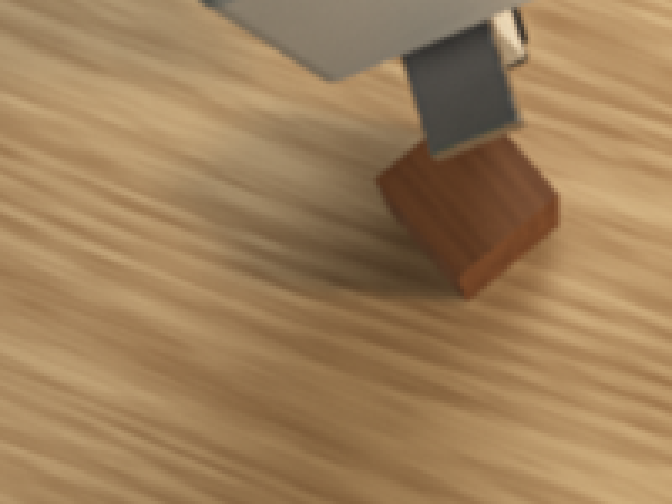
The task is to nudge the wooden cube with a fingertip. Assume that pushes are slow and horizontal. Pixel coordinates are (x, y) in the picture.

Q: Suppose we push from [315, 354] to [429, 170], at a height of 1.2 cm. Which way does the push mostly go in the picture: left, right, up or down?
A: up

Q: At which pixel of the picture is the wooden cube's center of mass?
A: [470, 203]

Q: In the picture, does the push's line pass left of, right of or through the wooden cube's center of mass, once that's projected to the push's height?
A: Left of it

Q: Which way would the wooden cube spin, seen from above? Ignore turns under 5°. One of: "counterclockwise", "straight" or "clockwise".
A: clockwise
